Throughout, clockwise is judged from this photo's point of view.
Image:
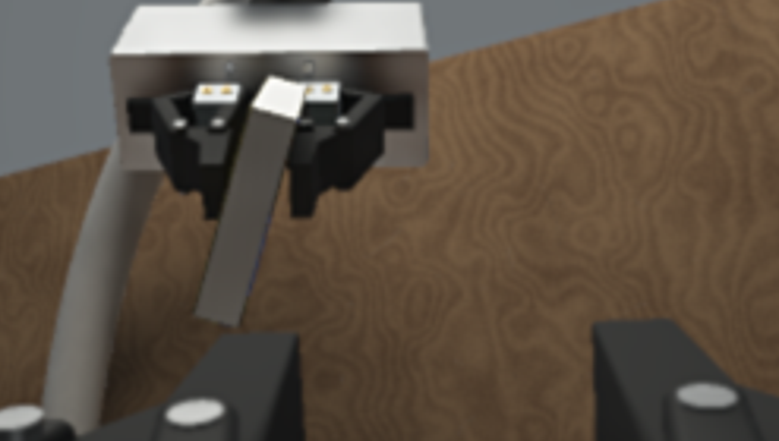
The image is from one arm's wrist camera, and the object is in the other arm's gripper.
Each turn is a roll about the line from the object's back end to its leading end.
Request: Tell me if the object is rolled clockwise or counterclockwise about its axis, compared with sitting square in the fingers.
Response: clockwise
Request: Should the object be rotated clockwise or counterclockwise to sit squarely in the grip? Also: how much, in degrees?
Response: counterclockwise, 16.8 degrees
